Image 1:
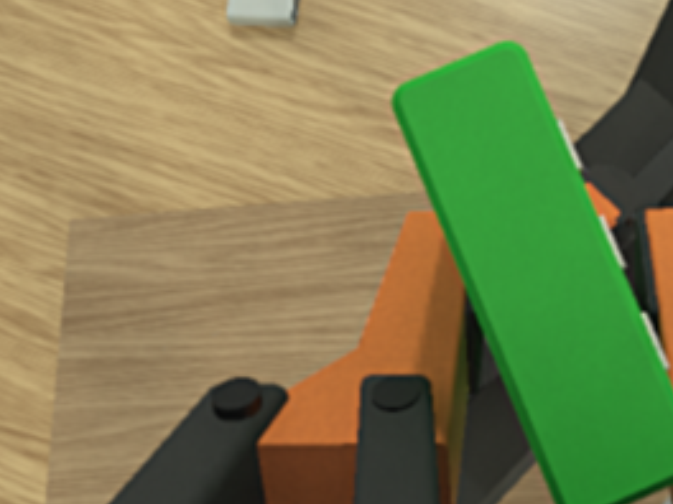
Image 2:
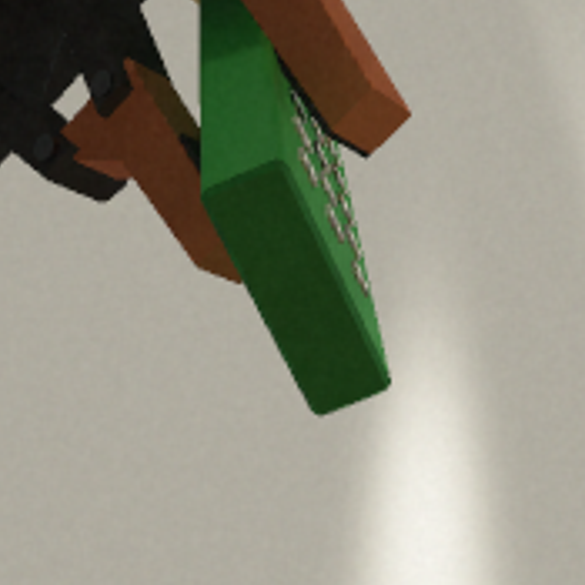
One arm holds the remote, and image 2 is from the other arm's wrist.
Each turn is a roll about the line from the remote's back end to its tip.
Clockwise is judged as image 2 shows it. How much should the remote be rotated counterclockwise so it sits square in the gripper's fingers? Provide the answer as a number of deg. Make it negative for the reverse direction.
23
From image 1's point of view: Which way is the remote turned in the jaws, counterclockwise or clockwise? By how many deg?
23° counterclockwise
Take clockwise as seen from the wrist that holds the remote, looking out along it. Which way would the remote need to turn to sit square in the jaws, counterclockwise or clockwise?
Clockwise
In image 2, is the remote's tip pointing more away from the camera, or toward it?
Toward
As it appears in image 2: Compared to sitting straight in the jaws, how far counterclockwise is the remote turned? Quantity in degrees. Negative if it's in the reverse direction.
-23
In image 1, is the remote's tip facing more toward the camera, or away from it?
Away
